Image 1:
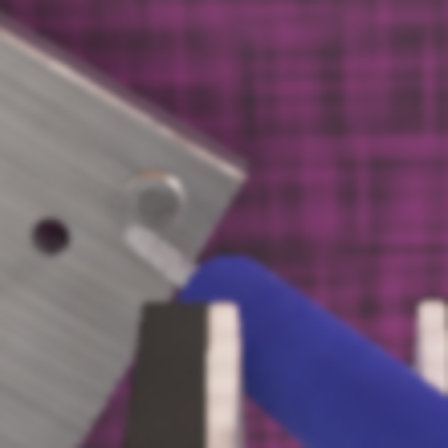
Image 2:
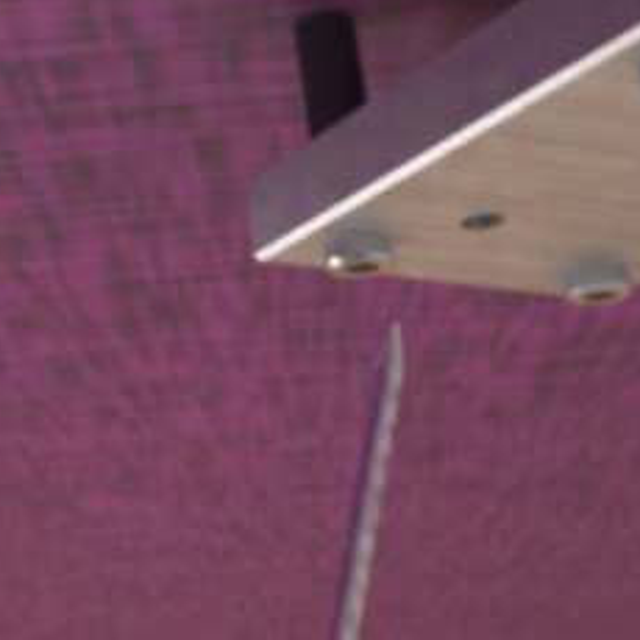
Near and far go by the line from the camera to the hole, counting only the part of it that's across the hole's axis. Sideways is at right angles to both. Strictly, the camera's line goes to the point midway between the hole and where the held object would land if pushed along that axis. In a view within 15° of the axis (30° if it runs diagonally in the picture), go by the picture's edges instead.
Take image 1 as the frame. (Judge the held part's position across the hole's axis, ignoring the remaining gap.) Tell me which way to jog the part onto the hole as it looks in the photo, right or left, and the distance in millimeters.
Left, 5.5 millimeters

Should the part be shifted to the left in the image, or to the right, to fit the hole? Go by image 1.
It should be shifted to the left.

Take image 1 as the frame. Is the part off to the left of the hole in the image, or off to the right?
It's off to the right.

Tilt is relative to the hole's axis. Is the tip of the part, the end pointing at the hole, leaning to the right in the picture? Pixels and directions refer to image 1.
No

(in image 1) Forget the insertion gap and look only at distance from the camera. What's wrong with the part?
Too close to the camera.

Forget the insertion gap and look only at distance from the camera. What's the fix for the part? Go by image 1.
Move it away from the camera.

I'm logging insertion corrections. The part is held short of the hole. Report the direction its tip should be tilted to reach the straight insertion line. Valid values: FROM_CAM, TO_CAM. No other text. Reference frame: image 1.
TO_CAM

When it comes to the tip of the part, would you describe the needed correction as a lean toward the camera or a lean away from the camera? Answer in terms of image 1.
Toward

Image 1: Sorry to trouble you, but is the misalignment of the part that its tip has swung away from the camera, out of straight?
Yes
